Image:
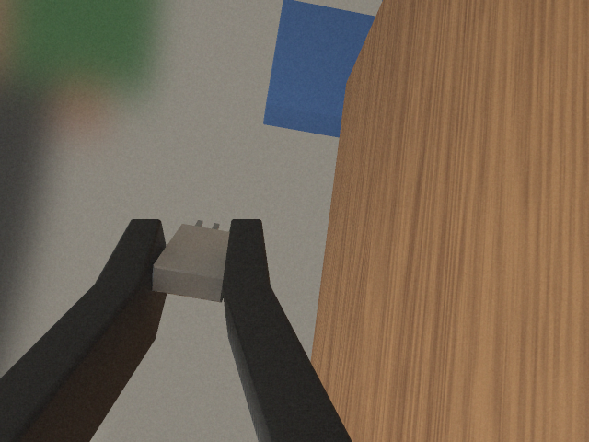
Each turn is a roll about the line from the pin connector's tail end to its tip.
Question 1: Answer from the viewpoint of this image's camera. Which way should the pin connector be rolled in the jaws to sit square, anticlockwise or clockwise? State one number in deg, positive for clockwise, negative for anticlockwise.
-10
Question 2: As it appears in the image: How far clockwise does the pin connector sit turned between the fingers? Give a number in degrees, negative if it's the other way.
+10
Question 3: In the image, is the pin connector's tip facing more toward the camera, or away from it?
away
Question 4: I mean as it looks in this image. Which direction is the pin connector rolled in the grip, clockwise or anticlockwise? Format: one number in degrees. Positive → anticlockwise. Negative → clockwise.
-10
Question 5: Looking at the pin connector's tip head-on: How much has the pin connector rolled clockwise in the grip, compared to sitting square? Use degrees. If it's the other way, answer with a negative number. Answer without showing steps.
-10
